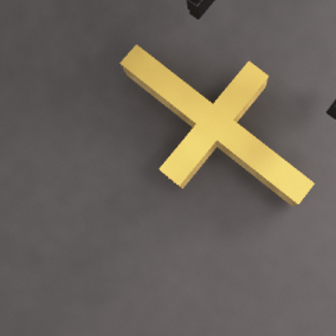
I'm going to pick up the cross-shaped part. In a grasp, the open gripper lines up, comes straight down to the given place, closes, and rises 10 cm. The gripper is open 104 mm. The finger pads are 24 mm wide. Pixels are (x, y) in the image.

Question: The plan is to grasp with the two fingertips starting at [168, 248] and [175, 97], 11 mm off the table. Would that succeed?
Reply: No
